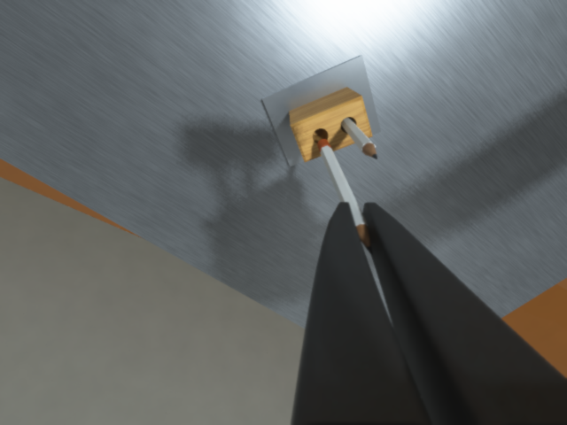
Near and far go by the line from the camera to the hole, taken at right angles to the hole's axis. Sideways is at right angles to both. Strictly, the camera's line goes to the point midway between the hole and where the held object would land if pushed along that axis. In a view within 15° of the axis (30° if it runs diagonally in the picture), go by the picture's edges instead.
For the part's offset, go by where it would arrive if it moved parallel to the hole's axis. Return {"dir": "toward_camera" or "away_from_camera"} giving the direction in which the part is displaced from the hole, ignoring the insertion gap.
{"dir": "away_from_camera"}
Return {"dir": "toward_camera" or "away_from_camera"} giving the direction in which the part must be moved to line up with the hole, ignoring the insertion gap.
{"dir": "toward_camera"}
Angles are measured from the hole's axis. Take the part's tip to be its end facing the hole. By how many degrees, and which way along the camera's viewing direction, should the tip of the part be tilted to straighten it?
15.3° away from the camera
